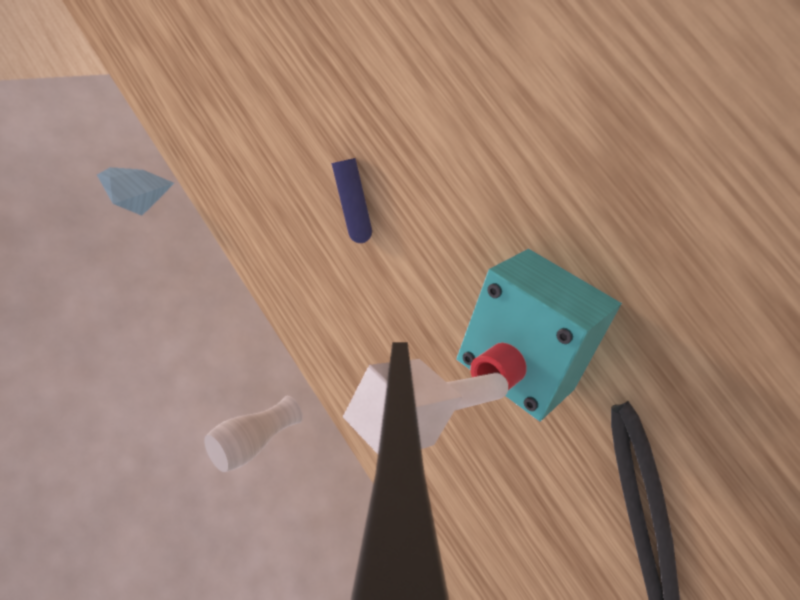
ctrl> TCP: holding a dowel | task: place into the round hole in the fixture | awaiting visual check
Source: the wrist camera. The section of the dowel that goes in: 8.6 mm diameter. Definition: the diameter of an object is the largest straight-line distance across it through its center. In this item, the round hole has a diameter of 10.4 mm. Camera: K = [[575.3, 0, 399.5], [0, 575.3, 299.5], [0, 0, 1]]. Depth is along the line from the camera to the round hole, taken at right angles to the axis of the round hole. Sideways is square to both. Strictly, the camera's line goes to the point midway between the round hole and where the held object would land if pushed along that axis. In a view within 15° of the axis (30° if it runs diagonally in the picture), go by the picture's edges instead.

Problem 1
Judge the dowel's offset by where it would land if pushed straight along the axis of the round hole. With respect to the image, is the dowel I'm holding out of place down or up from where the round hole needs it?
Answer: down
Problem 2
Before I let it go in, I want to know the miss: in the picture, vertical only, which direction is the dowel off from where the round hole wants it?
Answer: Down
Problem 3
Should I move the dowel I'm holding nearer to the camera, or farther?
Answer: I should move it farther.
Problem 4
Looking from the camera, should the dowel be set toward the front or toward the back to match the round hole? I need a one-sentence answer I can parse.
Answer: It should be set toward the back.
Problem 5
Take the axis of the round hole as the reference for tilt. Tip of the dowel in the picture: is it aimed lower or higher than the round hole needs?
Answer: lower
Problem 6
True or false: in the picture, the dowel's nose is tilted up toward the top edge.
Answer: False
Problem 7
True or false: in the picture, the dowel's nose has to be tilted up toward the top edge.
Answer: True
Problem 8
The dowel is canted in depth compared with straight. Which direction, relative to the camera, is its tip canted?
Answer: Away from the camera
